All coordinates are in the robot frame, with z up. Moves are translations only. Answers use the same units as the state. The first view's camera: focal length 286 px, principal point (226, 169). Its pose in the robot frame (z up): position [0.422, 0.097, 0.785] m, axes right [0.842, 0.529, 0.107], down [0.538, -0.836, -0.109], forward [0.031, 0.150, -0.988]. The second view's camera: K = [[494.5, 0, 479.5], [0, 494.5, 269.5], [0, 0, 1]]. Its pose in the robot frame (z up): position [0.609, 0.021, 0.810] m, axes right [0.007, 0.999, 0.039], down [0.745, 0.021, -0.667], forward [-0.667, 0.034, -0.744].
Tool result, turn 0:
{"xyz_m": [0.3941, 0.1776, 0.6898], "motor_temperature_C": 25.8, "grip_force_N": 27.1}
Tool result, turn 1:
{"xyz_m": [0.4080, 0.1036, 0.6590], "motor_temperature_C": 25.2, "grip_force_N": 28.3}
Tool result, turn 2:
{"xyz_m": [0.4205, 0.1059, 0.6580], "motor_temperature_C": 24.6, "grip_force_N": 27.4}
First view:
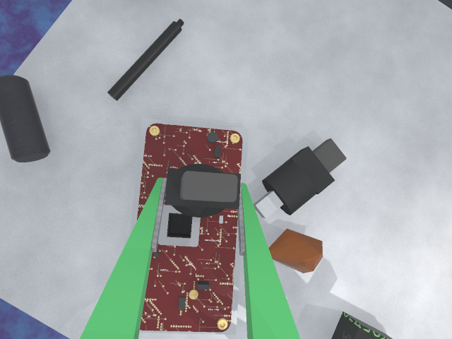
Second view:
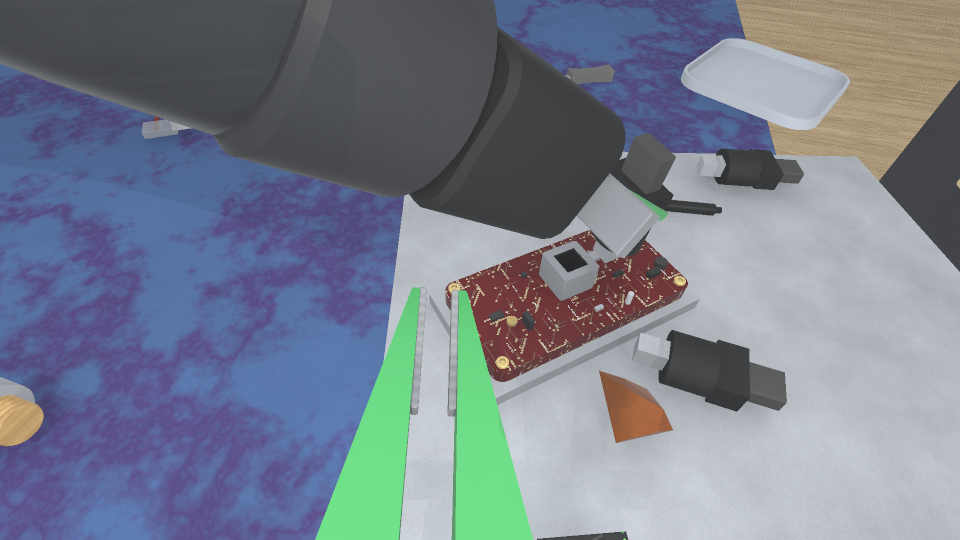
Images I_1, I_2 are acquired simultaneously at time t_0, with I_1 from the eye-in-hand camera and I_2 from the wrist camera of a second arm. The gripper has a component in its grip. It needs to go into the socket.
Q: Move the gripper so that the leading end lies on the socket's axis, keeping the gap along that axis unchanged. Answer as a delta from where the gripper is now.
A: [0.0038, -0.0203, 0.0000]
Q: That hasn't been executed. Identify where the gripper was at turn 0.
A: [0.3941, 0.1776, 0.6898]
